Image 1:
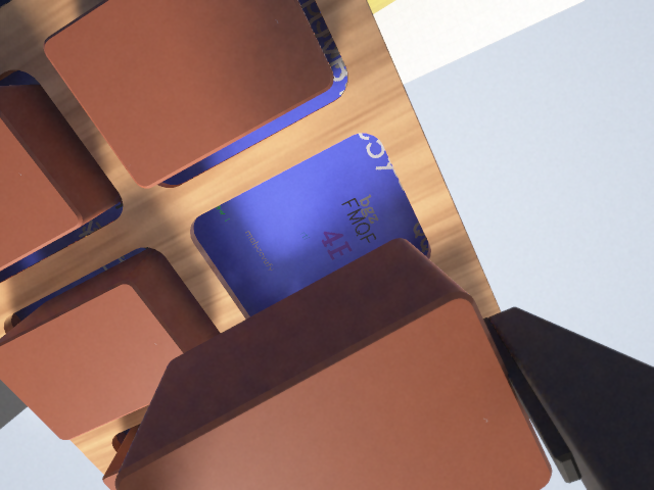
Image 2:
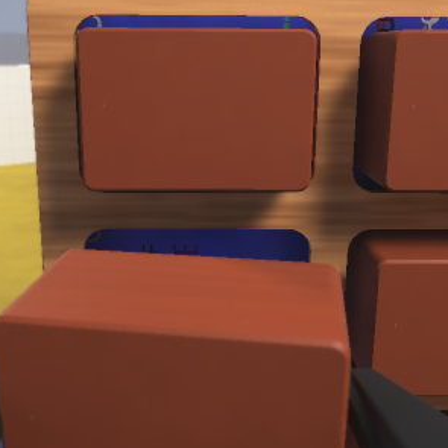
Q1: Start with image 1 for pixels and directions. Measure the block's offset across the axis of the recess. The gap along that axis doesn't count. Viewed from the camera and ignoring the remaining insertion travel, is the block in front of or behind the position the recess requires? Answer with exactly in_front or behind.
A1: behind

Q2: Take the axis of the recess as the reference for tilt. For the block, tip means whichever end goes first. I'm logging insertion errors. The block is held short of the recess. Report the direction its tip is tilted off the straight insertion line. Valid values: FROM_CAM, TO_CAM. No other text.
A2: FROM_CAM

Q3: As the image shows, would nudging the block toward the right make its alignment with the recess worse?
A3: Yes

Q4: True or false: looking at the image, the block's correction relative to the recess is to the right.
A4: False

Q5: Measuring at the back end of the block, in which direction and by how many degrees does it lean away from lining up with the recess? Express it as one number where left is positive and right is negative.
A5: -7°

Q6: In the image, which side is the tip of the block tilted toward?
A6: Left

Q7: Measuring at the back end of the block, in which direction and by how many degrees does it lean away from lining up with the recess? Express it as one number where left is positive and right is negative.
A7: -7°
